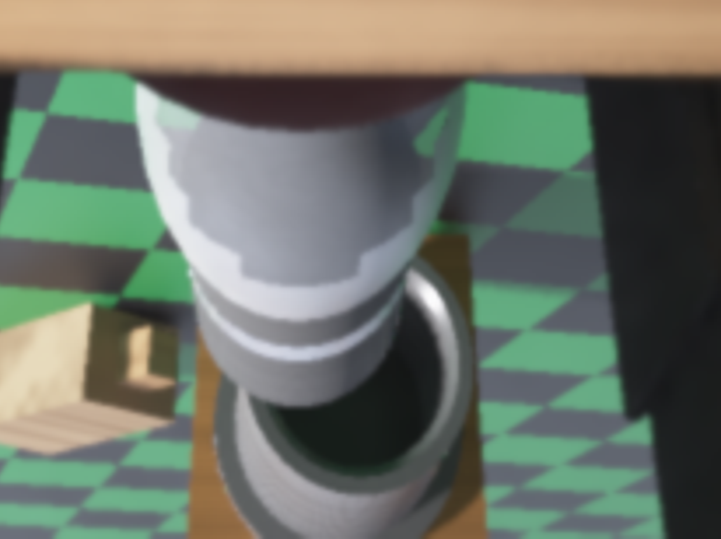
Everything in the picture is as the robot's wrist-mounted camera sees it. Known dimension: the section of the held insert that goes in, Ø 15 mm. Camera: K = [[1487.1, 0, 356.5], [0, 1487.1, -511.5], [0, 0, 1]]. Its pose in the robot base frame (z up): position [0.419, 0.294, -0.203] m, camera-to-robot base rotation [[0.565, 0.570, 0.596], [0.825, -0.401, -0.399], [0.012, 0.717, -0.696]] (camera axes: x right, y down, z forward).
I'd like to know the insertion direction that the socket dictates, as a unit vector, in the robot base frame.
[0.77, -0.64, 0.00]
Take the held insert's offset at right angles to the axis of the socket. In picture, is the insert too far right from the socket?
No
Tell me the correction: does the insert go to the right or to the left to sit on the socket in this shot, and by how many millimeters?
To the right, 7 millimeters
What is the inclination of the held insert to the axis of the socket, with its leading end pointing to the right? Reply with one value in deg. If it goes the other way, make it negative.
+3
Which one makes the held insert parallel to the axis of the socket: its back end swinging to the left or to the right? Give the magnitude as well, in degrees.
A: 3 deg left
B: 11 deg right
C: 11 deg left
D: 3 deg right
D
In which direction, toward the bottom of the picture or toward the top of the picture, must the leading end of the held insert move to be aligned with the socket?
Up
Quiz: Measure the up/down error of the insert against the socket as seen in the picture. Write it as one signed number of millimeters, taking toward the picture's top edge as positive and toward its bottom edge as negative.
-2 mm
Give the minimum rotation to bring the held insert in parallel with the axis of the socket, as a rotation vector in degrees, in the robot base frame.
[0, 0, -3]
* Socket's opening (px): (359, 358)
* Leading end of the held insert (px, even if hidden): (299, 290)
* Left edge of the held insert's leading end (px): (201, 289)
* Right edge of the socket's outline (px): (449, 360)
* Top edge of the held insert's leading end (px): (302, 187)
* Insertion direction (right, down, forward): [-0.09, 0.69, 0.71]
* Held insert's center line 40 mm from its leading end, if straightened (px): (348, 56)
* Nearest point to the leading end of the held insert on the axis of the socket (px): (389, 268)
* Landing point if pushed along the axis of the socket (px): (281, 378)
